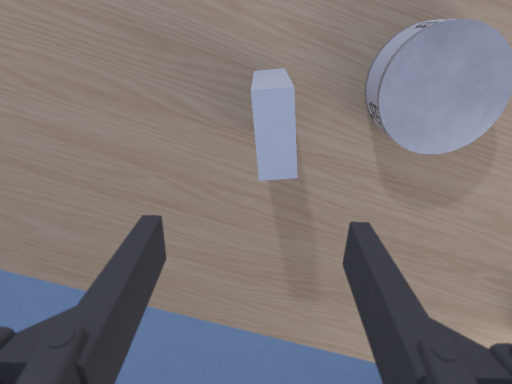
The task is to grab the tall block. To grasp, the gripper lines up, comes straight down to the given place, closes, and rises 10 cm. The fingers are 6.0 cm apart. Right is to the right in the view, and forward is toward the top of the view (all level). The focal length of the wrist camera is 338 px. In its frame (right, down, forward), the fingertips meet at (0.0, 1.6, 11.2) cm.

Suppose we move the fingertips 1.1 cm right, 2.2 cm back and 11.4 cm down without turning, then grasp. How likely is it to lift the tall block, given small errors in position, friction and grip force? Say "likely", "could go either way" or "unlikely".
could go either way

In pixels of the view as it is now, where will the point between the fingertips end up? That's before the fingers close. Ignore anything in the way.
(275, 170)

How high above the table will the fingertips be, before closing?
5.6 cm

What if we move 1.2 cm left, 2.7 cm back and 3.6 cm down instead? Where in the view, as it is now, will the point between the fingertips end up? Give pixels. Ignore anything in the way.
(230, 245)

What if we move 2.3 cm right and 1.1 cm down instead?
(319, 224)
